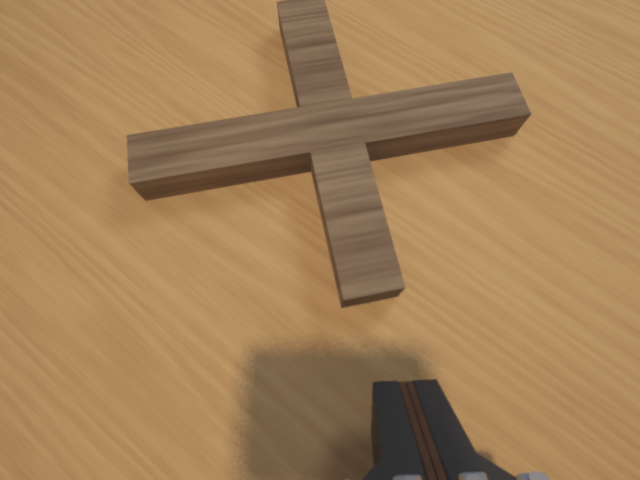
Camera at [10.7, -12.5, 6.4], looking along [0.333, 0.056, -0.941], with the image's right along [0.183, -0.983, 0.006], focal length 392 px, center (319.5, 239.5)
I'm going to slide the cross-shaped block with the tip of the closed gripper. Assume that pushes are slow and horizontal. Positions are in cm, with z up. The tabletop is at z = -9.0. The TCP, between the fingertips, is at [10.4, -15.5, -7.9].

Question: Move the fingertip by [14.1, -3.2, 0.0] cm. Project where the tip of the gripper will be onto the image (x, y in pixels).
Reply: [509, 88]

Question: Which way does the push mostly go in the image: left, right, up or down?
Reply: up

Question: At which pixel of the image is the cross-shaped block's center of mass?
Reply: [331, 135]

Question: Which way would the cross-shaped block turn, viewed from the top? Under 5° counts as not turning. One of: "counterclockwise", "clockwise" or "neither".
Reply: counterclockwise
